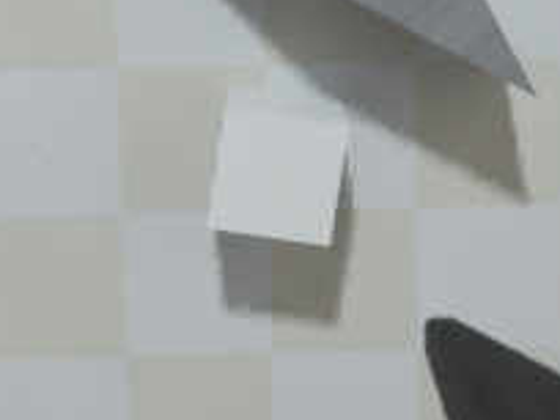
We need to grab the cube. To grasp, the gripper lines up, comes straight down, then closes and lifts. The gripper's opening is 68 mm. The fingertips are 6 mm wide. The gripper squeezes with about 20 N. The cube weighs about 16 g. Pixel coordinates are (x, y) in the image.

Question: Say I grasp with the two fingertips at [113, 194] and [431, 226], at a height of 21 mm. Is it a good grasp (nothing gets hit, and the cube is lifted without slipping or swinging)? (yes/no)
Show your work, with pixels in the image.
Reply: Way in: clear.
The fingers overlap it by 5 mm from their tips.
Width at the pads: 25 mm
Once gripped, the pads press on it head-on.
Weight: about 16 g
Center of mass: [276, 161], 9 mm horizontally from the middle of where it's gripped
The pads can hold that.
Answer: yes
